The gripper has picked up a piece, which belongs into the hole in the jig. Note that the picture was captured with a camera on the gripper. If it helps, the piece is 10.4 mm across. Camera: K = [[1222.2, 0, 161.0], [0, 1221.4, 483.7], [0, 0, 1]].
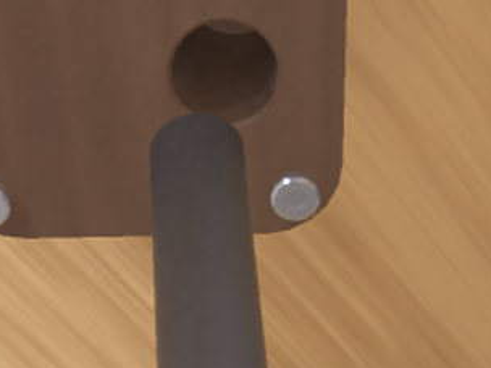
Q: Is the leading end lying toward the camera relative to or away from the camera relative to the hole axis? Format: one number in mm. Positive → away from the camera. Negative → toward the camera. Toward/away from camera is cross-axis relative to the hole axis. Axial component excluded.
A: 5.3
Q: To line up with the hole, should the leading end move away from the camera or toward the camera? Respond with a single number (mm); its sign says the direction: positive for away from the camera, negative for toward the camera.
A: -5.3
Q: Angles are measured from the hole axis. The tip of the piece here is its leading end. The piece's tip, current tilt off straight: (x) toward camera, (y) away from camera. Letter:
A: x
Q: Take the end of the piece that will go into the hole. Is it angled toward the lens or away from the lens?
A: Toward the lens
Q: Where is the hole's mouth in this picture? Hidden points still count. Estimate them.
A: (224, 75)
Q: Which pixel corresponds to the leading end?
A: (196, 153)
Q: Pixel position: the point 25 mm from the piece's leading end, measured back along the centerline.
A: (208, 313)
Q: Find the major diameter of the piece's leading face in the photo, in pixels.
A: 94 px
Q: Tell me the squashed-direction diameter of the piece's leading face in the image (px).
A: 77 px
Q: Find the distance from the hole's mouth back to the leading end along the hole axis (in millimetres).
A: 8.6 mm
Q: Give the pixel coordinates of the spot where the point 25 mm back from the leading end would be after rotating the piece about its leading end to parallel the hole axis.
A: (178, 279)
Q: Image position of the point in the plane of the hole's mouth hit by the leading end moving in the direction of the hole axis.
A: (201, 117)
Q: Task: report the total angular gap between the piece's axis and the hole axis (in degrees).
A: 11.4 degrees
